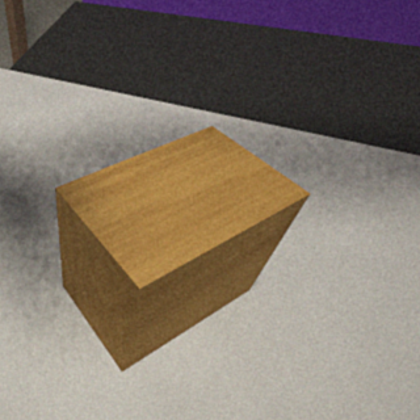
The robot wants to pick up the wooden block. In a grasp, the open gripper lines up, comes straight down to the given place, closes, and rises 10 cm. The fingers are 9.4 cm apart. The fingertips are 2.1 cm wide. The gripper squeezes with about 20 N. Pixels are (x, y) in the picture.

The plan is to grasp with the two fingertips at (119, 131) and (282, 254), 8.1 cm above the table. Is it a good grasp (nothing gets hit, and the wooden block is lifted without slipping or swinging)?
No
